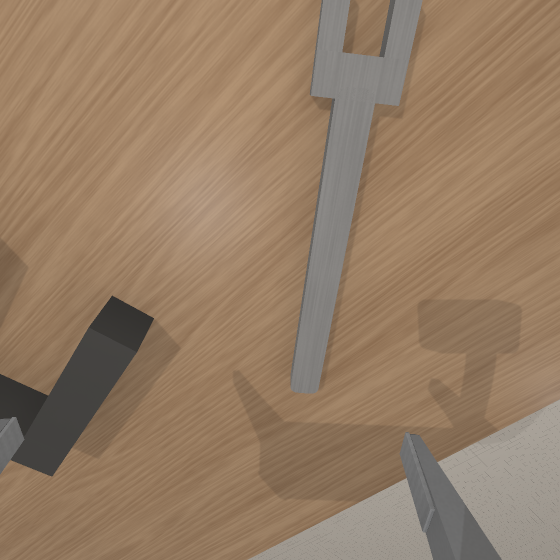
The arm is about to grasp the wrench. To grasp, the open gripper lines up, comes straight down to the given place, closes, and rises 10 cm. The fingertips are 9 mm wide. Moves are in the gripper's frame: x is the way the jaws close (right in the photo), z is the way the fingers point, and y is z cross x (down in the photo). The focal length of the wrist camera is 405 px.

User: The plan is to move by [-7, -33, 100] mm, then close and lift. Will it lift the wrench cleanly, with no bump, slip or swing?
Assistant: No.
